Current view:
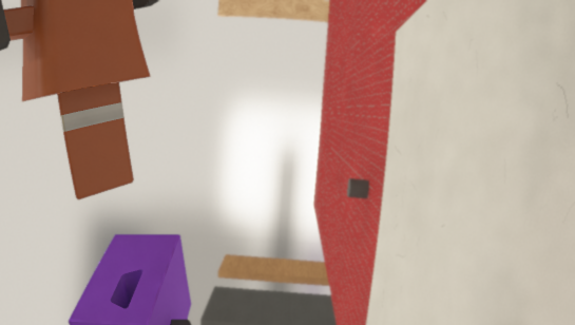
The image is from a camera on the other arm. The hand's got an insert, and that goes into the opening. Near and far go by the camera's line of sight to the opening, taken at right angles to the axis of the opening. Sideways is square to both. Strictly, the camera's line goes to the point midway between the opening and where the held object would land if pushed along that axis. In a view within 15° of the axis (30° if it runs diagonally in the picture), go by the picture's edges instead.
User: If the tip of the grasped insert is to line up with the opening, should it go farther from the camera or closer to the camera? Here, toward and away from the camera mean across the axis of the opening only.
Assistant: closer

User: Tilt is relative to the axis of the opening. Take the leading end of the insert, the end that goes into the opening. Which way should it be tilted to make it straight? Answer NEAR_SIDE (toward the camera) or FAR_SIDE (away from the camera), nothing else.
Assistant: FAR_SIDE

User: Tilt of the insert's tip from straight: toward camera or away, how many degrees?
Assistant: Toward, 12°

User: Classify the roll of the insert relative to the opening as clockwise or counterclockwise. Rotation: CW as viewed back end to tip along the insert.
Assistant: clockwise

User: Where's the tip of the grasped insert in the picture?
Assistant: (102, 189)

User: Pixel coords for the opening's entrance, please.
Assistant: (125, 287)

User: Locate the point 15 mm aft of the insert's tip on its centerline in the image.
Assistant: (87, 99)

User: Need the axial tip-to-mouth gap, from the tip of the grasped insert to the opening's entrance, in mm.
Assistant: 19.2

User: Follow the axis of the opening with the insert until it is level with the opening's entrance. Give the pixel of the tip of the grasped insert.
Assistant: (124, 281)
